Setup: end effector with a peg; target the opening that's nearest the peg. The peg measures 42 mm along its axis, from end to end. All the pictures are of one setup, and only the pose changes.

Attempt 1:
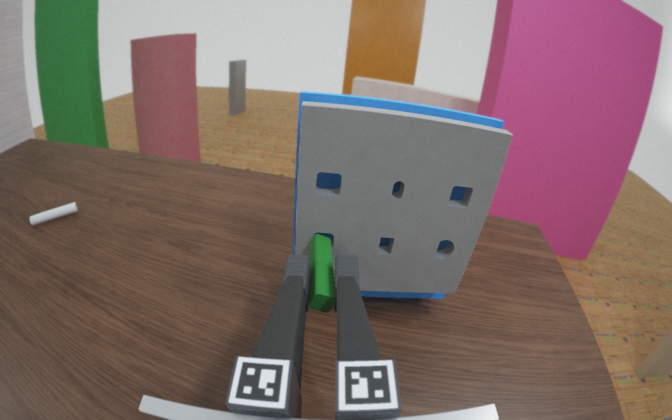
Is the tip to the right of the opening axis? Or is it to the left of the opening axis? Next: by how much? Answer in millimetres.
1.6 mm left
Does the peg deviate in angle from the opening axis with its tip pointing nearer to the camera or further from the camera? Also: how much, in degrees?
2 degrees further
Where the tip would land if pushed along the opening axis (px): [320, 241]

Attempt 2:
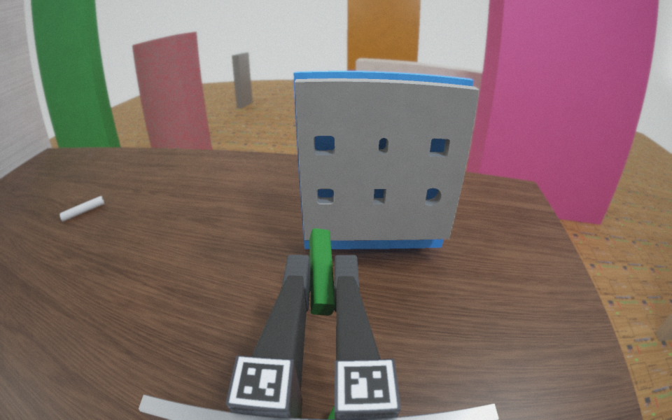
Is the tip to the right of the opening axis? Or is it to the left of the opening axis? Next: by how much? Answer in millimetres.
1.6 mm left
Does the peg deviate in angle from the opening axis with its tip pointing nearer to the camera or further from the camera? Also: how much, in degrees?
7 degrees nearer
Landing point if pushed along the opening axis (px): [322, 197]
